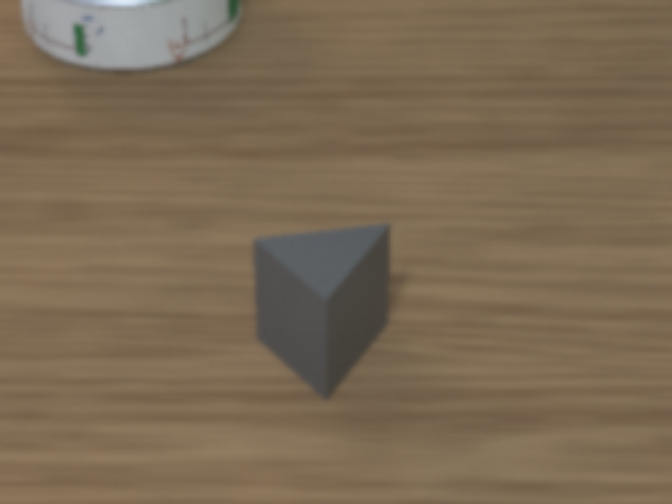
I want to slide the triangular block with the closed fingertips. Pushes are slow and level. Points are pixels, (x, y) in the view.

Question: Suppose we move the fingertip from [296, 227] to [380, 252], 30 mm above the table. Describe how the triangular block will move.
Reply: It slides, and turns clockwise by about 30° (seen from above).
